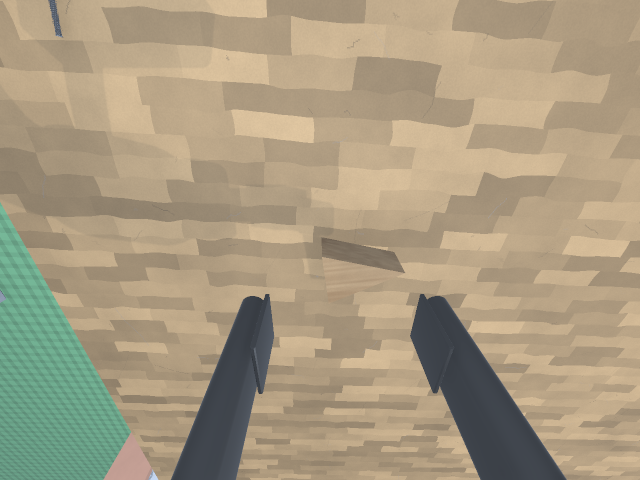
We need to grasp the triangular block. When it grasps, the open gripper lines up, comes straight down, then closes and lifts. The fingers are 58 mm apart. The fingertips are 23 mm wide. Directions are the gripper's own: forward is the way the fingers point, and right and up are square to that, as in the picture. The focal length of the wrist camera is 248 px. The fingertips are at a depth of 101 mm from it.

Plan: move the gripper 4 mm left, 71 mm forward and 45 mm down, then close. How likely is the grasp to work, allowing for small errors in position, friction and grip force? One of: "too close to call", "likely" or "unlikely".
too close to call

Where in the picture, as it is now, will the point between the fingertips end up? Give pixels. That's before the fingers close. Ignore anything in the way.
(327, 290)

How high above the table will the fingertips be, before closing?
10 mm

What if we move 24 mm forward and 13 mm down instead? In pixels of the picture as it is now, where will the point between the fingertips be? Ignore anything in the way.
(338, 300)

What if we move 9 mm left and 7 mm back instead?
(321, 328)

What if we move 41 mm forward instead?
(336, 261)

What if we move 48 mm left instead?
(225, 315)
